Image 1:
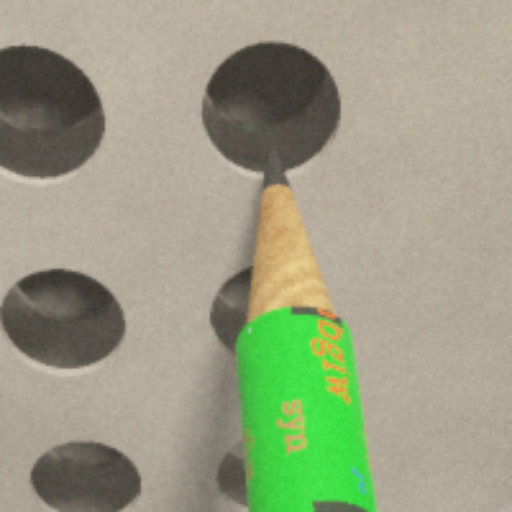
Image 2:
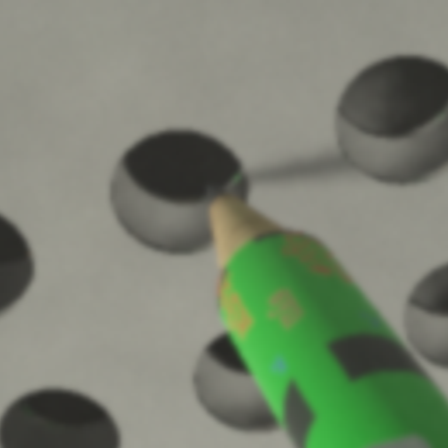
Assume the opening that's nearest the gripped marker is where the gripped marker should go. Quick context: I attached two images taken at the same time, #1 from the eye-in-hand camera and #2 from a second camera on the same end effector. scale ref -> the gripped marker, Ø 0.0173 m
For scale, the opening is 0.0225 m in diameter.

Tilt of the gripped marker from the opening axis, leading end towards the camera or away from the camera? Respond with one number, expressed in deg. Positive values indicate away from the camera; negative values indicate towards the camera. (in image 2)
7.0

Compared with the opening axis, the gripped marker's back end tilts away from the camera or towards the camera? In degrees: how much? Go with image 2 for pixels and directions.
towards, 7.0°

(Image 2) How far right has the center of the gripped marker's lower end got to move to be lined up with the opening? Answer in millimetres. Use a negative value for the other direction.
-5

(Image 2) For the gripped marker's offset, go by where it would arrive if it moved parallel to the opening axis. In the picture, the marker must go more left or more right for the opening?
More left

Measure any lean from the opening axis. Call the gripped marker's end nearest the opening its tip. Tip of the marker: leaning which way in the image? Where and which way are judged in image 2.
Left

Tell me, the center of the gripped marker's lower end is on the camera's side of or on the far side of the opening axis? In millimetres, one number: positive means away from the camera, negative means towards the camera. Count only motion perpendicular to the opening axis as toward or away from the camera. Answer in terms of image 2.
-2
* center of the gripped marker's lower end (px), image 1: [272, 152]
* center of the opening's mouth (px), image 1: [271, 113]
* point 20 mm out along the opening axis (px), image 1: [280, 171]
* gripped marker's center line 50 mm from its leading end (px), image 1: [299, 394]
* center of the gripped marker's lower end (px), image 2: [211, 188]
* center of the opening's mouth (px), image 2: [179, 193]
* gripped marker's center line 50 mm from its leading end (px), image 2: [297, 316]
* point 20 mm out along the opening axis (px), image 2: [174, 251]
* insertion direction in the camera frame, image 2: [-0.08, -0.55, 0.83]
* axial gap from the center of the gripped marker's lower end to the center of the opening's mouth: 2 mm
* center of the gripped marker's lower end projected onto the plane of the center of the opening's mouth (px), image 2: [212, 182]
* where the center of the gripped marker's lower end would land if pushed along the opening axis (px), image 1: [271, 146]
